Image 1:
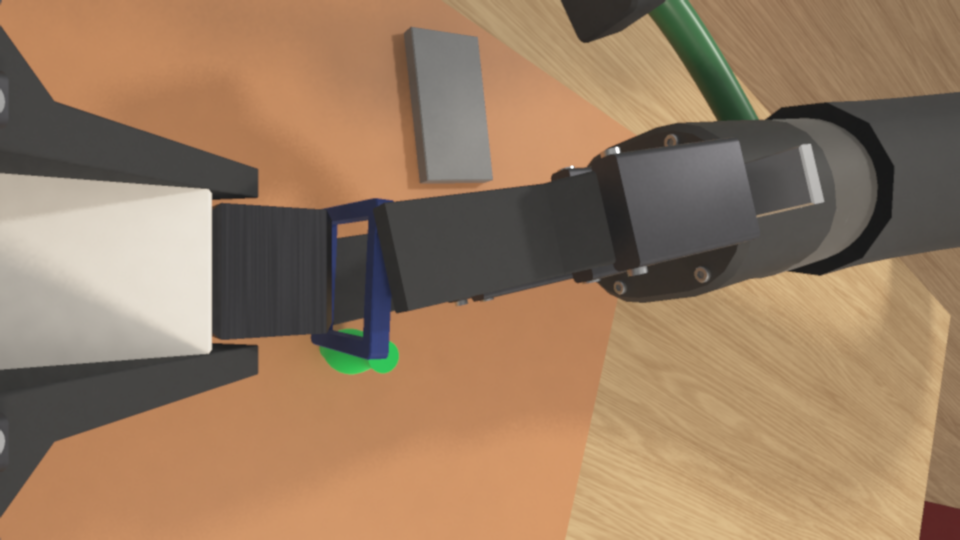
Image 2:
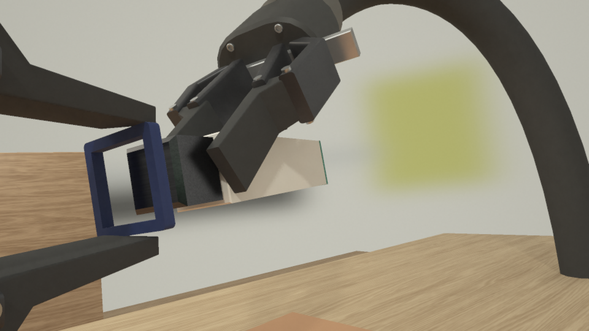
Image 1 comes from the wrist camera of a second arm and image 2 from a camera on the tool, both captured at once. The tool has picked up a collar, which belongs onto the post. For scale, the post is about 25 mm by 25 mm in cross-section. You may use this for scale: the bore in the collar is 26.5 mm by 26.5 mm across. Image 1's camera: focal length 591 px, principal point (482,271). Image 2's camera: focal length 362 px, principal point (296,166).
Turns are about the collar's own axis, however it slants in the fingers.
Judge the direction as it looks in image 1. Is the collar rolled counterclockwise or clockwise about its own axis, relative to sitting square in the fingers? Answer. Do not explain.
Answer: Clockwise
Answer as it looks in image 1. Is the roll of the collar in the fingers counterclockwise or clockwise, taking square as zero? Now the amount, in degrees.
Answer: Clockwise, 8°
